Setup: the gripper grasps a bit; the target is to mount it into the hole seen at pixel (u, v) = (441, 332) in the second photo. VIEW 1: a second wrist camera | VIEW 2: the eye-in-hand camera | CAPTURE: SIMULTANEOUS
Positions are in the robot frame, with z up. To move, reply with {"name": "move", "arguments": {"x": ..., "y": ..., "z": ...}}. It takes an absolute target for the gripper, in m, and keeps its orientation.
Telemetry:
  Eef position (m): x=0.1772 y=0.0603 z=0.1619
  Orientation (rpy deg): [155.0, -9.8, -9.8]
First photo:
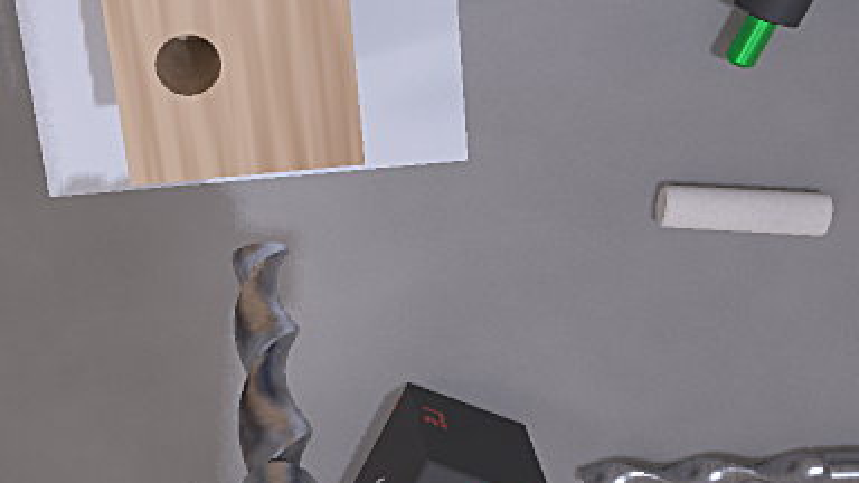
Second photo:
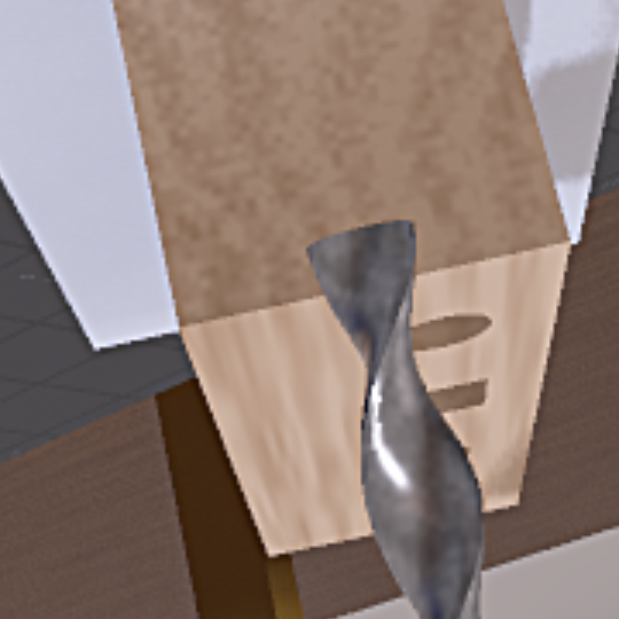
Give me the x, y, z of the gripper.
x=0.1772 y=0.0603 z=0.1619
